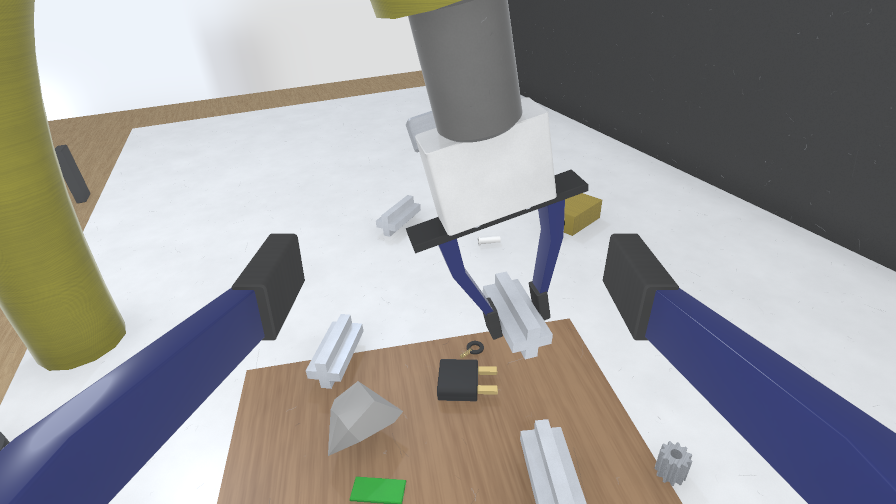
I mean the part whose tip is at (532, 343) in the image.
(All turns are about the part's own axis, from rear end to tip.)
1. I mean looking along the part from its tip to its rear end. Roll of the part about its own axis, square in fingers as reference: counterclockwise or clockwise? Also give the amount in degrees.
clockwise, 11°

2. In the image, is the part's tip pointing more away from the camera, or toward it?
toward

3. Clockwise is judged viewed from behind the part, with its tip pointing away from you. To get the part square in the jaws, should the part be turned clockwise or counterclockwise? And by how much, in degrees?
clockwise, 11°

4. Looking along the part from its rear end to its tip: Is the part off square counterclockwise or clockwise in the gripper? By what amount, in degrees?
counterclockwise, 11°
